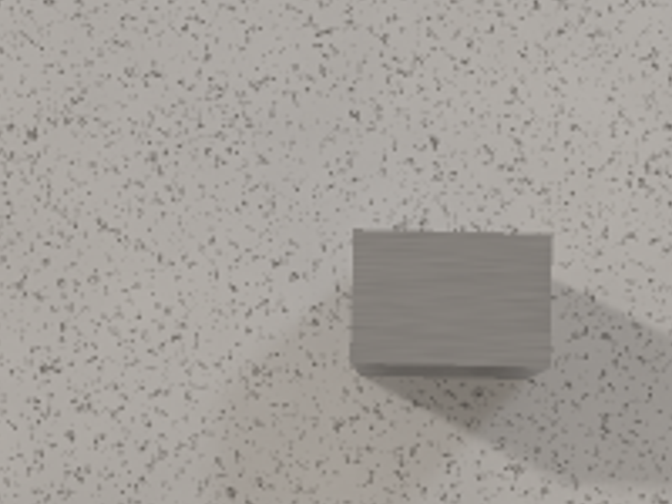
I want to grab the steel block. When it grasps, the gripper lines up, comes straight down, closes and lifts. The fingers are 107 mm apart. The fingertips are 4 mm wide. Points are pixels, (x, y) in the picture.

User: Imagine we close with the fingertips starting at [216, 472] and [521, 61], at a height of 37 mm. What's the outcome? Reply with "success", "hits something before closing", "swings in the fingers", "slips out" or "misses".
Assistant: slips out
